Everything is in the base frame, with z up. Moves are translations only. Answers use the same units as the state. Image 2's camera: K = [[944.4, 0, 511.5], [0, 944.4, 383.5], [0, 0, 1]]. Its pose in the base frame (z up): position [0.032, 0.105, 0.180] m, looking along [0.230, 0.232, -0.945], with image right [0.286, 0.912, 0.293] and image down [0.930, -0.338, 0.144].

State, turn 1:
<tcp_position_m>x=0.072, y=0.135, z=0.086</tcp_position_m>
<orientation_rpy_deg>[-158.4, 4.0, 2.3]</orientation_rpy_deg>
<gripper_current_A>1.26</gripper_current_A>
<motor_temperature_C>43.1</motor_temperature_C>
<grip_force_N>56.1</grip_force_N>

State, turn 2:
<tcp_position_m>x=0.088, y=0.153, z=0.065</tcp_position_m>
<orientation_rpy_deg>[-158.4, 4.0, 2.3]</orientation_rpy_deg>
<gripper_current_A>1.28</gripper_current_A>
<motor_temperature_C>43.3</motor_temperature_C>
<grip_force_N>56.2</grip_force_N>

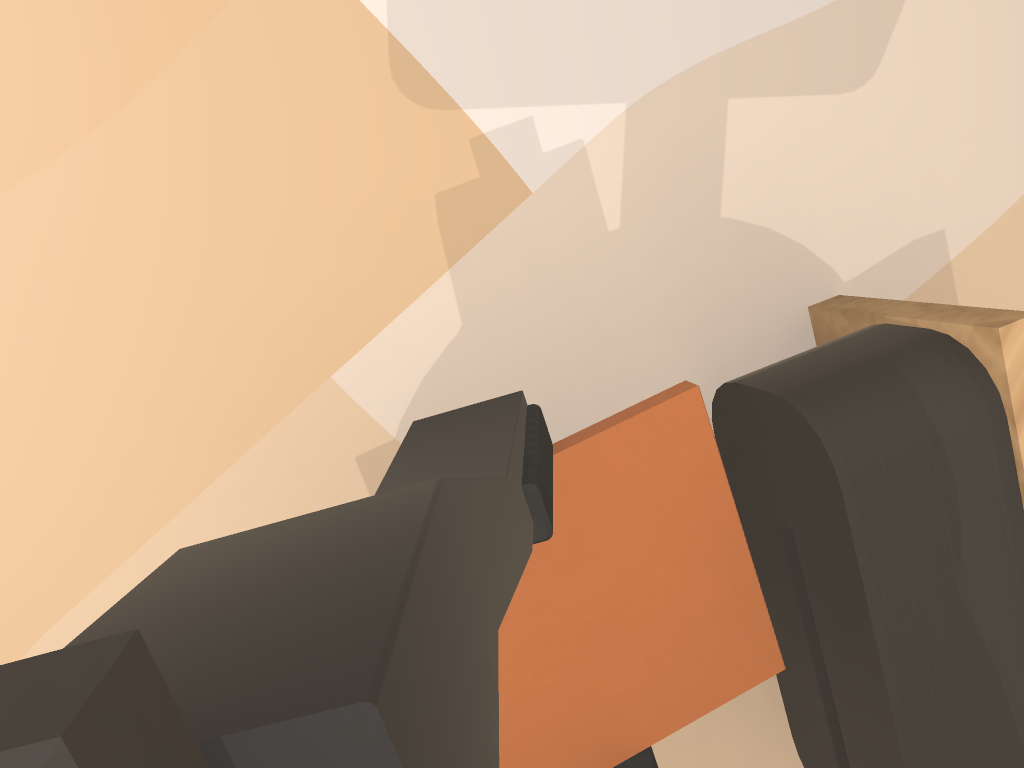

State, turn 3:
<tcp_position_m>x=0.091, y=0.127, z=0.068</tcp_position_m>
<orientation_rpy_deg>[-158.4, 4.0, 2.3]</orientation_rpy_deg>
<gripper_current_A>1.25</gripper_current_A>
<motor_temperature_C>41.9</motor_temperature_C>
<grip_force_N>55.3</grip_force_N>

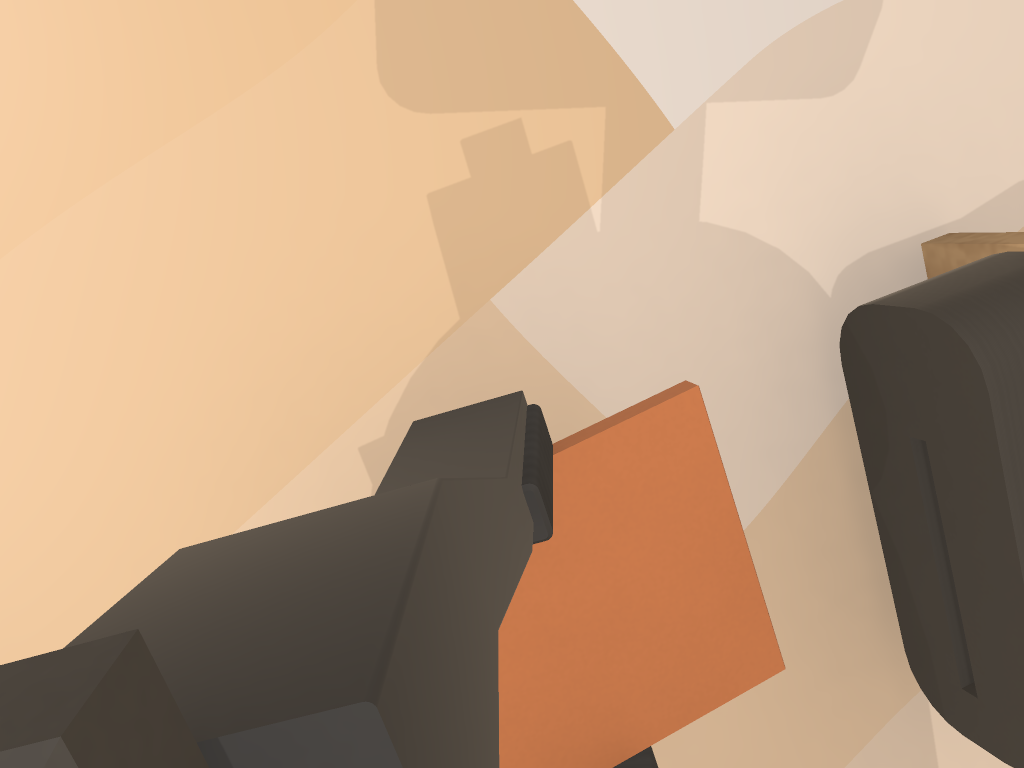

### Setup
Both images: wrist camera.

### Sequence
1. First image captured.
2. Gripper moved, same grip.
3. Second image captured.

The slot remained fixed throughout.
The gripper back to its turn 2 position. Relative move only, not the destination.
x=-0.003, y=0.026, z=-0.003

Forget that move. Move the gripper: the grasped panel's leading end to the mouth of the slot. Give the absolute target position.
x=0.116, y=0.163, z=0.060
